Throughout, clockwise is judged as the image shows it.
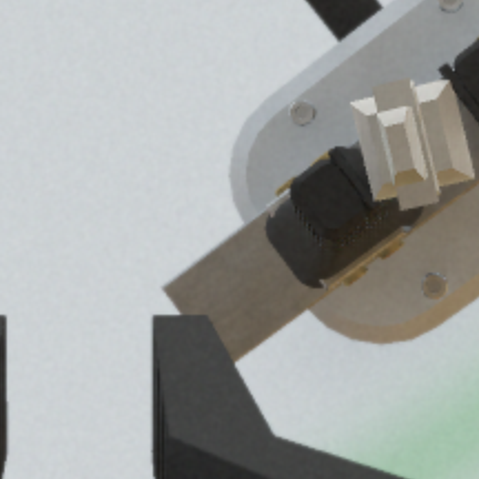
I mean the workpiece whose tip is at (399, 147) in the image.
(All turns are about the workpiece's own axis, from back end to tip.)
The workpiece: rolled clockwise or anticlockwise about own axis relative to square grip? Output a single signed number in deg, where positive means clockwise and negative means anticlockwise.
+24
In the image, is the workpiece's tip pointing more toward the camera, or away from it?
toward
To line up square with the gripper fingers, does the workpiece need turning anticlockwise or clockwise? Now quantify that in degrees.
24° anticlockwise
